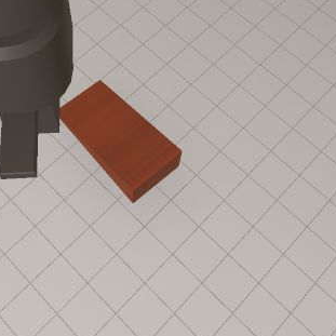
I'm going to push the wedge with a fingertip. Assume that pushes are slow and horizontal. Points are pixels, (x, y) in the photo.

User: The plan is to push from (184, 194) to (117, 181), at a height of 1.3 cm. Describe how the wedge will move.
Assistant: It slides, and turns clockwise by about 30° (seen from above).
